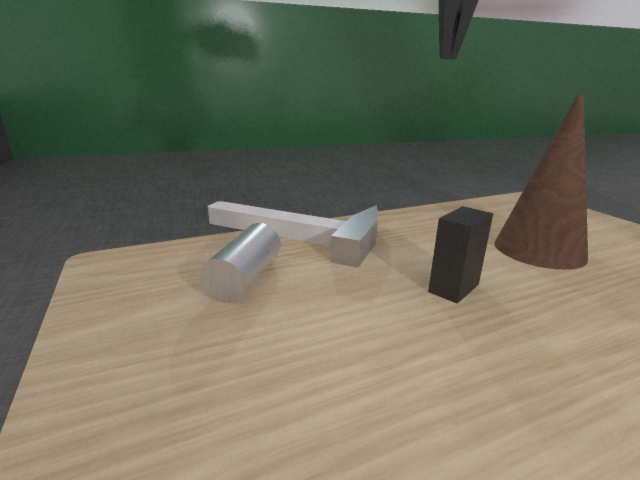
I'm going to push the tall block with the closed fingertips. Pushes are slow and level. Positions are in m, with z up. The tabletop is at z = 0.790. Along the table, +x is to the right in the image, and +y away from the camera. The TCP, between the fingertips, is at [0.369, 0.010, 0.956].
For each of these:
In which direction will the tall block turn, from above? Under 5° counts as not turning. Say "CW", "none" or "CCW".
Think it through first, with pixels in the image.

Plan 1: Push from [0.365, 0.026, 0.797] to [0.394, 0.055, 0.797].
Center of mass: [460, 253]
Path: [403, 301] to [432, 282]
Looking along the push, its line passes 0.012 m left of the center of mass.
Pushing on the left turns it clockwise.
Answer: CW
